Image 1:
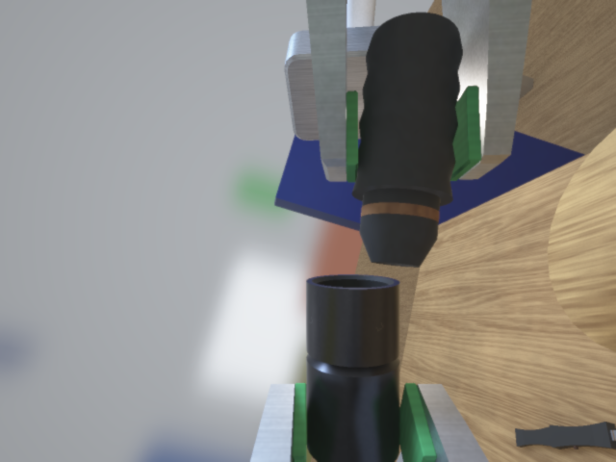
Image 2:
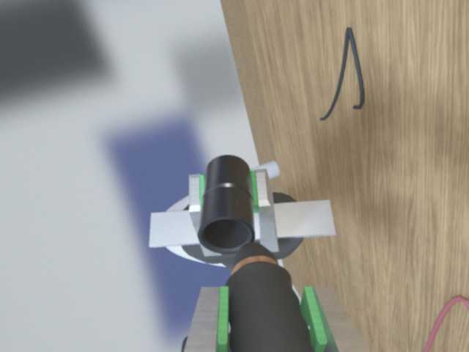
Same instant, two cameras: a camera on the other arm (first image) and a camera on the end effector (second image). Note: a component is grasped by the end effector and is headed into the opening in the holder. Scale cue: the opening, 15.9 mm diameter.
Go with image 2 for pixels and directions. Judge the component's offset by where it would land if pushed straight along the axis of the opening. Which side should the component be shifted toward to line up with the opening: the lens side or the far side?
the lens side

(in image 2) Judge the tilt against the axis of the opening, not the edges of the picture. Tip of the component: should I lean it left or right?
Right.

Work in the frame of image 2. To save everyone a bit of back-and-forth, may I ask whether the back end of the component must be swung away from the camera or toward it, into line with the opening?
Away

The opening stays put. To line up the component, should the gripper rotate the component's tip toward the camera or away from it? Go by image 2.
Rotate the tip 9° toward the camera.

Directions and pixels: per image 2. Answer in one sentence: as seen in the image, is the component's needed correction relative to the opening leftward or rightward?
Its needed correction is leftward.

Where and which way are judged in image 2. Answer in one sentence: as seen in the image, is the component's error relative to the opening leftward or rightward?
Its error is rightward.
